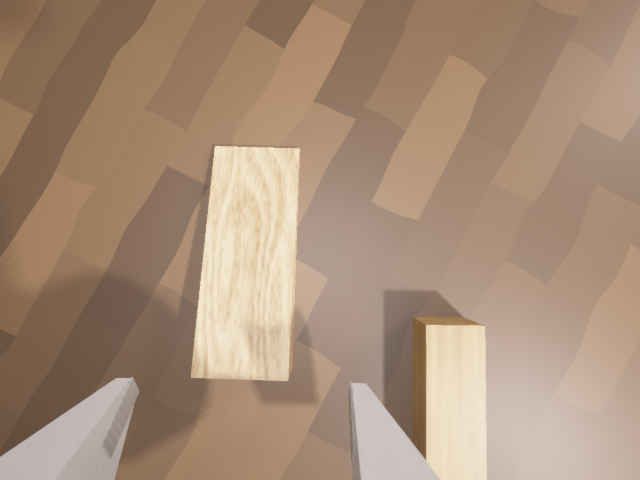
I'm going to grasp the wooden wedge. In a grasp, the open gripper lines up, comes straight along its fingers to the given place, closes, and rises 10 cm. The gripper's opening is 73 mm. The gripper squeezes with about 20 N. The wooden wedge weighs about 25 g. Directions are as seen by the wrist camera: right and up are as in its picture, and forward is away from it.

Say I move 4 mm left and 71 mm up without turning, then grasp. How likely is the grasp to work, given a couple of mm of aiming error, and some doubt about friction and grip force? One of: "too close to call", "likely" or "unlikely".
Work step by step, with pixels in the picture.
Open fingertips: [125, 176] and [337, 180]
Their height above the table: 38 mm
Way in: clear.
Between the pads: nothing. They close 35 mm to the side of it.
Answer: unlikely

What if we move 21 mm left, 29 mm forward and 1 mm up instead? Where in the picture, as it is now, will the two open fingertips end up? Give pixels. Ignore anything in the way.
[117, 357] and [292, 361]

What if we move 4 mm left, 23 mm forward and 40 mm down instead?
[152, 463] and [334, 467]
